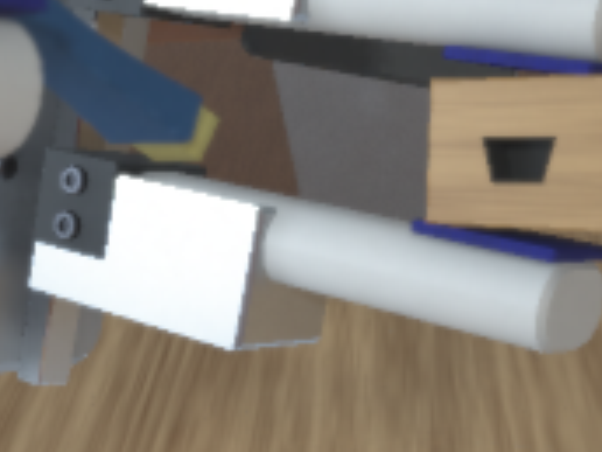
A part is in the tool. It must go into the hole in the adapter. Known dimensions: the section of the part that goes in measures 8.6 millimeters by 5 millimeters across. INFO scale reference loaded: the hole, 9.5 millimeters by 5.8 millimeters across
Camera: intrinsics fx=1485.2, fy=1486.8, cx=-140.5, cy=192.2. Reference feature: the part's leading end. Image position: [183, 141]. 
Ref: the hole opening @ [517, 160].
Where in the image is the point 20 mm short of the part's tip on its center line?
[81, 66]

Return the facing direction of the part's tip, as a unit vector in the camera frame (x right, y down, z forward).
[0.67, 0.37, 0.64]

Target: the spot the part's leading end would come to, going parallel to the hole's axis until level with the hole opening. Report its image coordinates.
[453, 158]

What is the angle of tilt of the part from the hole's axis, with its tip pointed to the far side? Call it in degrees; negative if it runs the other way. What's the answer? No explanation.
0

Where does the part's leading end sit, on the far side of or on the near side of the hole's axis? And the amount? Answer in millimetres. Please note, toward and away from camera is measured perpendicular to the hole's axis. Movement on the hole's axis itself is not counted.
far side, 9 mm

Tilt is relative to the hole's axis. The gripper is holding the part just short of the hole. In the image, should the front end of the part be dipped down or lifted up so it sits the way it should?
up

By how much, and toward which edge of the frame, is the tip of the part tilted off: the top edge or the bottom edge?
21° toward the bottom edge
